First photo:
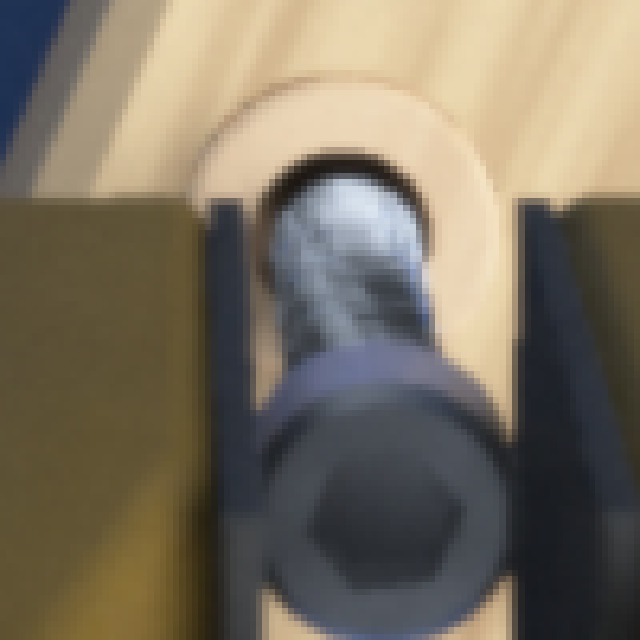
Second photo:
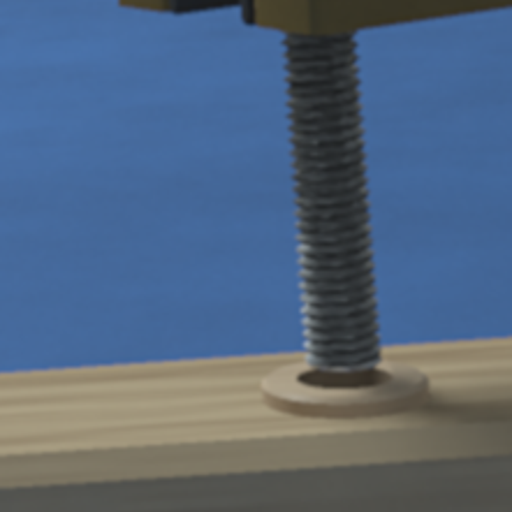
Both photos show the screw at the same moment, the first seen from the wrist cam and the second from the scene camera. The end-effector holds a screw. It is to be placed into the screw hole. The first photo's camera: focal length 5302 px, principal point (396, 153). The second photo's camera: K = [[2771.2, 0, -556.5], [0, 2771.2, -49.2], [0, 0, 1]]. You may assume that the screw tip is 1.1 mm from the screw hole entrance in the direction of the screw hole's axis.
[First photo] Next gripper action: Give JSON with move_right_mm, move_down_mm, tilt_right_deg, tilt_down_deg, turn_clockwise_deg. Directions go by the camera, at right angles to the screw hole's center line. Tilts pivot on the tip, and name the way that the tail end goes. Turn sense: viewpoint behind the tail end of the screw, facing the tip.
{"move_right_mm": -0.1, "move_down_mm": -0.2, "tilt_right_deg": 0, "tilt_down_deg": 0, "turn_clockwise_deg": 0}
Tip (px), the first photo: (344, 249)
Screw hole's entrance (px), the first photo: (341, 237)
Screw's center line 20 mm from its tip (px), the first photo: (366, 393)
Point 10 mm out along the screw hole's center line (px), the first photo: (350, 305)
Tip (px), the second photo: (344, 363)
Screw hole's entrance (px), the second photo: (344, 377)
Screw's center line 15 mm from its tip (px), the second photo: (329, 176)
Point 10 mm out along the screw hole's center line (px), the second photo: (334, 253)
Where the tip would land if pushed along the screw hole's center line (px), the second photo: (345, 376)
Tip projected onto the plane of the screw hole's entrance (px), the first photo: (343, 241)
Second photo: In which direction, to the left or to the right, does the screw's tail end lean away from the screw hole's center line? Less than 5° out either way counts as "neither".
neither
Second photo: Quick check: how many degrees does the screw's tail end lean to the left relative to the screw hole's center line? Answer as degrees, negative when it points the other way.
0
